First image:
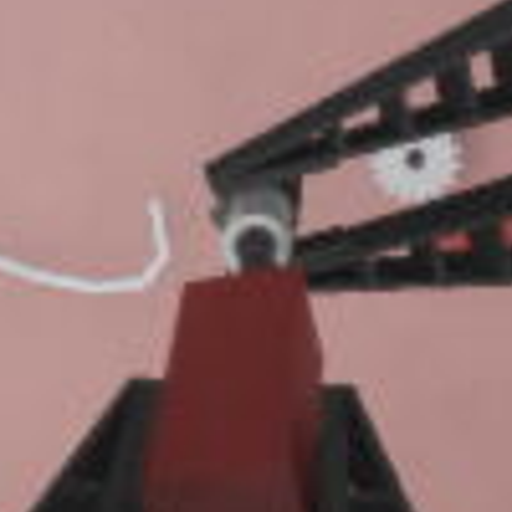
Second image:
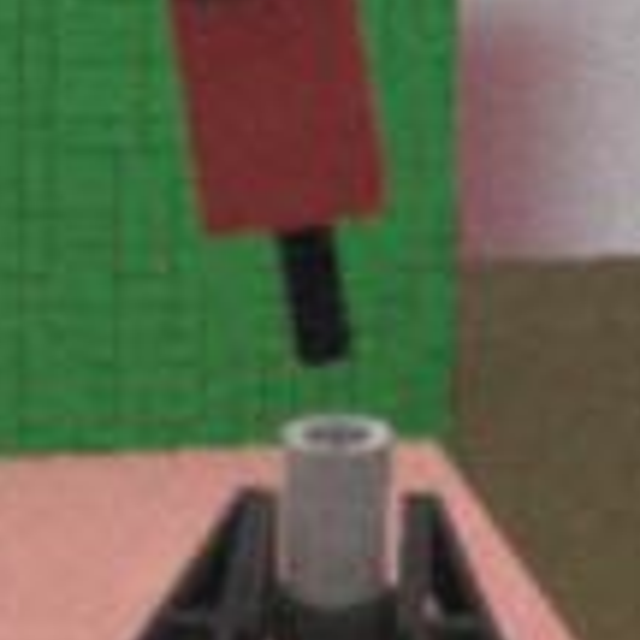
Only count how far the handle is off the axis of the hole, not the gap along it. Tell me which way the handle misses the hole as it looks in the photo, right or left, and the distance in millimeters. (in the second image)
Left, 1.6 millimeters
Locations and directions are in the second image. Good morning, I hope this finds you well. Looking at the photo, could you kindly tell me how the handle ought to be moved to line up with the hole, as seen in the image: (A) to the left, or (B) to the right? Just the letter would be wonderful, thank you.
B
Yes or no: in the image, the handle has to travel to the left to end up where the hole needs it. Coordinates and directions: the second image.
No
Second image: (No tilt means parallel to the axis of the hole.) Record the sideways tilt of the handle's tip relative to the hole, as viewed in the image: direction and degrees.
Right, 10°
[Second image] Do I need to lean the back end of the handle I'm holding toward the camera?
Yes.
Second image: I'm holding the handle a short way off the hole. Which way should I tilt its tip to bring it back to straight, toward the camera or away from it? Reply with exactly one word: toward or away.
away
